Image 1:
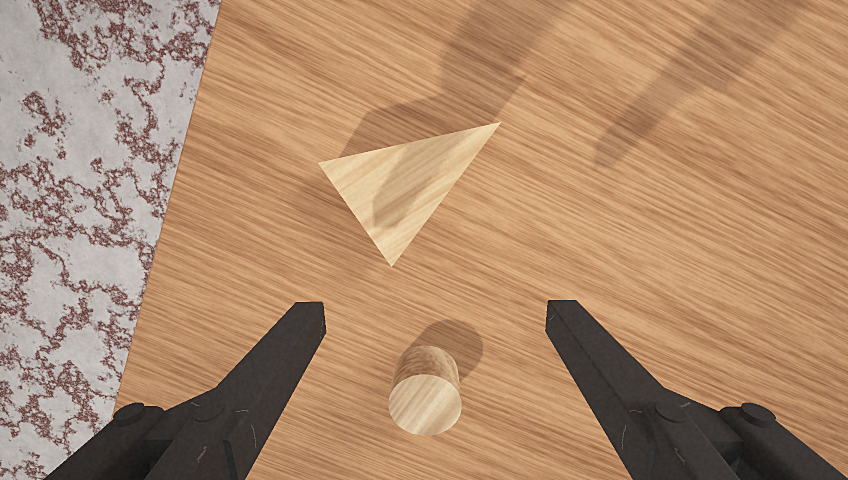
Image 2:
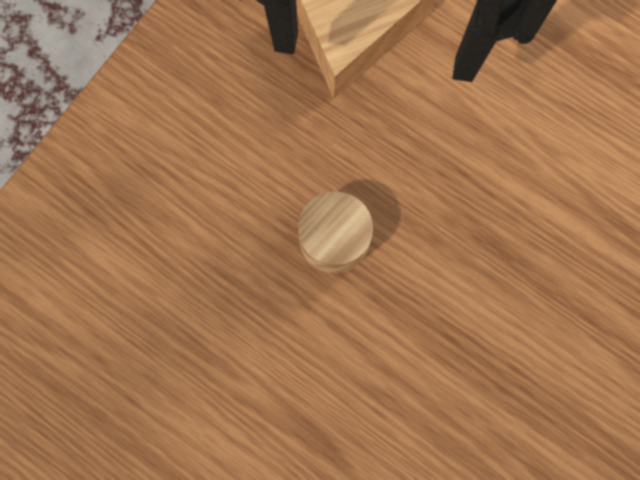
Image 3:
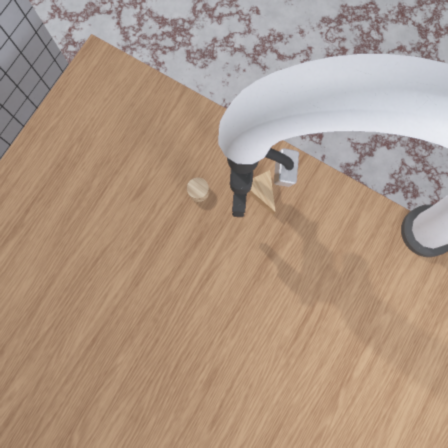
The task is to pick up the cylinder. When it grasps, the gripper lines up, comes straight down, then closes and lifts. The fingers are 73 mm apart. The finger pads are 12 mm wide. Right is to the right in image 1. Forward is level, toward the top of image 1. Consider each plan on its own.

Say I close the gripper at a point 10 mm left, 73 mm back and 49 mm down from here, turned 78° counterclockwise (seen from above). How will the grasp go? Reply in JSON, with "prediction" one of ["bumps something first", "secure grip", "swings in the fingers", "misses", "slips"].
{"prediction": "secure grip"}

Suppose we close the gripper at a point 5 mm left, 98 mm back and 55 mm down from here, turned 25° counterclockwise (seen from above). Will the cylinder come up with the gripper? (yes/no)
no

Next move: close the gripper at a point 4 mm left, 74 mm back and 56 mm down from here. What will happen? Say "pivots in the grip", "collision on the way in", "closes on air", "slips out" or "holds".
holds

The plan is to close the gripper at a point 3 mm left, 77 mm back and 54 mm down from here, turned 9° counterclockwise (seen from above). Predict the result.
It's held firmly, and lifts cleanly.

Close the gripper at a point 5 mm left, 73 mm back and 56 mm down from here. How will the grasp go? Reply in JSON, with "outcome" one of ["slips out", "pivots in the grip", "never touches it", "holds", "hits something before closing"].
{"outcome": "holds"}

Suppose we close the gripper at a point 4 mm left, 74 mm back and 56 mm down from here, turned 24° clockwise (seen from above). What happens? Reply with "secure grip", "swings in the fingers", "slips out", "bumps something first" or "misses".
secure grip

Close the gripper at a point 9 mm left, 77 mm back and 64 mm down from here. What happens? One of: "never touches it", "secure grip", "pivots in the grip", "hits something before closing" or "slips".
secure grip
